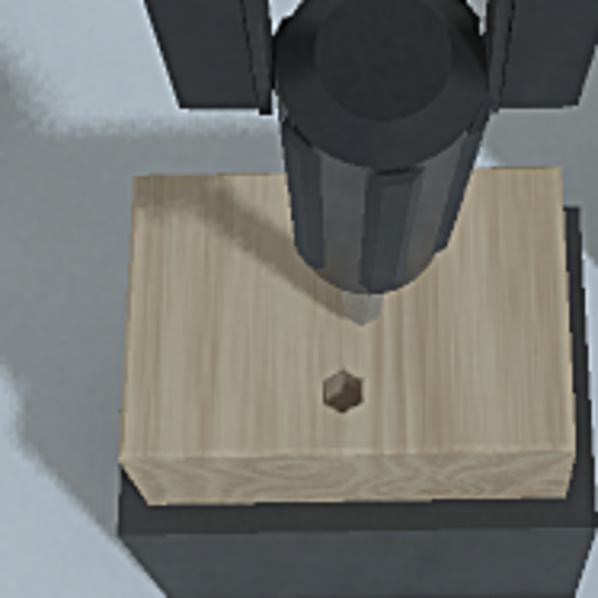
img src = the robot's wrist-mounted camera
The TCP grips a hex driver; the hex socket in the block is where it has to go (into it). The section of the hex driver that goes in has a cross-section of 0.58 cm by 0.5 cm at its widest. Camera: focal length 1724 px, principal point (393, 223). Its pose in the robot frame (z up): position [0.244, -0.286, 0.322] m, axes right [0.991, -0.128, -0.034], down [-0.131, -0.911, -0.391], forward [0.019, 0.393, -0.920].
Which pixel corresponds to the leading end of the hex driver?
(361, 306)
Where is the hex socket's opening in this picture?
(342, 390)
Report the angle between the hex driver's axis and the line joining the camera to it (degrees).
9
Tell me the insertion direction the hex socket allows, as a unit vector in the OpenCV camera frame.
[0.03, 0.39, 0.92]
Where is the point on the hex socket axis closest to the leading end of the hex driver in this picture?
(339, 378)
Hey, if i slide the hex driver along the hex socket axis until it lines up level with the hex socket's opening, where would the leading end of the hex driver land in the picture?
(363, 319)
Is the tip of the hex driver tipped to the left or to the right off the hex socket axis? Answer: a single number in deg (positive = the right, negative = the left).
-2
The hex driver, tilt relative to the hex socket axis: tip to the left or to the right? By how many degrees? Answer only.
2° left
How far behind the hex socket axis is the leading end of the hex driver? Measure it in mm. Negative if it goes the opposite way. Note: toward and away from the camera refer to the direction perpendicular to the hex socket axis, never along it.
10.1
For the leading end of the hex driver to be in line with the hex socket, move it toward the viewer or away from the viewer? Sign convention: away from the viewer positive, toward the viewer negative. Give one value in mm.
-10.1
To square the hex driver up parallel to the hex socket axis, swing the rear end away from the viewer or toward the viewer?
away
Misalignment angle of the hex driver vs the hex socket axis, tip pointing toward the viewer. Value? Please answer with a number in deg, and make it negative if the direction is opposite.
-12
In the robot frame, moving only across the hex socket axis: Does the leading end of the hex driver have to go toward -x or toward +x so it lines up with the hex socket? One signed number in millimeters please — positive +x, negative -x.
-4.4
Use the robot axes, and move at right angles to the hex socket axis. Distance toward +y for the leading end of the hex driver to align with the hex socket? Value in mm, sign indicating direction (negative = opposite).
-10.3
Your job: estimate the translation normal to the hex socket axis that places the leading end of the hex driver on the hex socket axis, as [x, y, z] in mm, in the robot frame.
[-4.4, -10.3, 0.0]
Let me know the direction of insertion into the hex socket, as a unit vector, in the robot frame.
[0.00, 0.00, -1.00]
